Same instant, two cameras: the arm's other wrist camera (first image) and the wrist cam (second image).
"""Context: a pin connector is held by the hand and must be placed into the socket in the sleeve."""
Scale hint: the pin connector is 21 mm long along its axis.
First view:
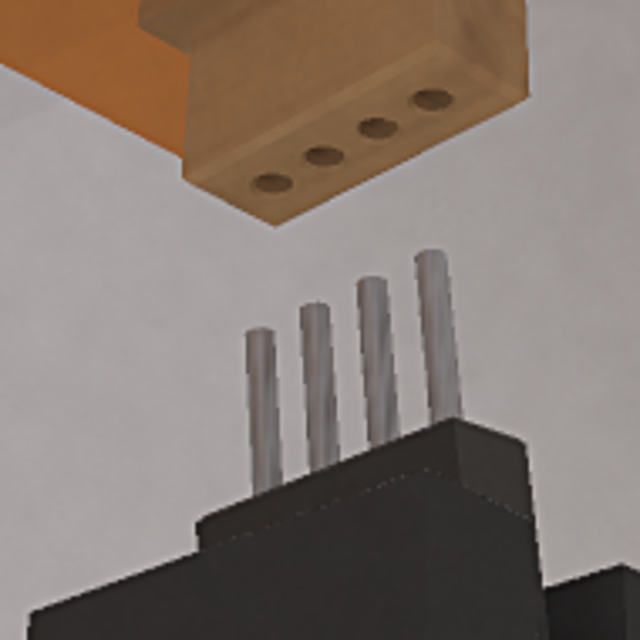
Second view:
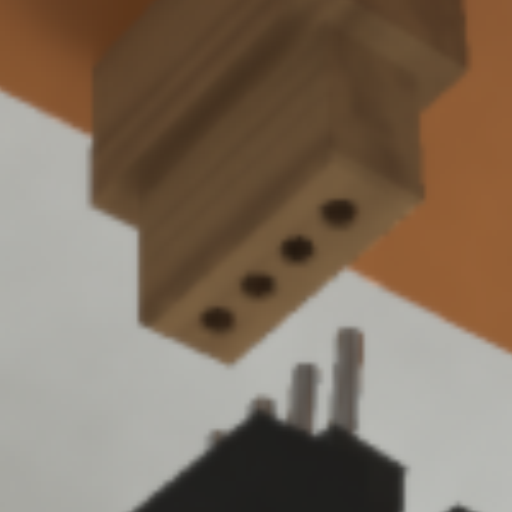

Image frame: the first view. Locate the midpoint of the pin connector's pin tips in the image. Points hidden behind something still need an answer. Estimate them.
[342, 295]
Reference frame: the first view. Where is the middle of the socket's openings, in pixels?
[350, 146]
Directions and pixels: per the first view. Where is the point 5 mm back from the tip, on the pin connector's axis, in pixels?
[350, 403]
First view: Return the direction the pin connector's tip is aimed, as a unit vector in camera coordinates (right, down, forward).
[-0.07, -0.82, 0.57]
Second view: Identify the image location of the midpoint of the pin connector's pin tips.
[284, 388]
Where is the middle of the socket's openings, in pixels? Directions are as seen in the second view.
[277, 269]
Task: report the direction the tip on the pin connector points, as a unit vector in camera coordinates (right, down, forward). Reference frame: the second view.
[0.05, -0.82, 0.57]
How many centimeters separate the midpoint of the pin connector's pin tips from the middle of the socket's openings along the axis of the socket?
0.79 cm
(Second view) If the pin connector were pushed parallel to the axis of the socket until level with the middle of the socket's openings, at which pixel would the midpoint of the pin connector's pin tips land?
[281, 270]
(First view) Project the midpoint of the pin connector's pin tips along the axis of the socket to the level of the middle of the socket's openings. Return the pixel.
[346, 144]
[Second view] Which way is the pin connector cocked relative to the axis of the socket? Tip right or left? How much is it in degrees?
Right, 6°
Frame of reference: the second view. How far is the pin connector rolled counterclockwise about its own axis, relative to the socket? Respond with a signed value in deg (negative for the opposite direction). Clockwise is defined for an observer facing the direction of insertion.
-1
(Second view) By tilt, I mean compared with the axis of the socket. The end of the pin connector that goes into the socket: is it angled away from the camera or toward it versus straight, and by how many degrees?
Away from the camera, 4°
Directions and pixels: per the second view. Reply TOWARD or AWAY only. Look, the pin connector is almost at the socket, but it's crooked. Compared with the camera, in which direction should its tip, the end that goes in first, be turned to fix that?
TOWARD
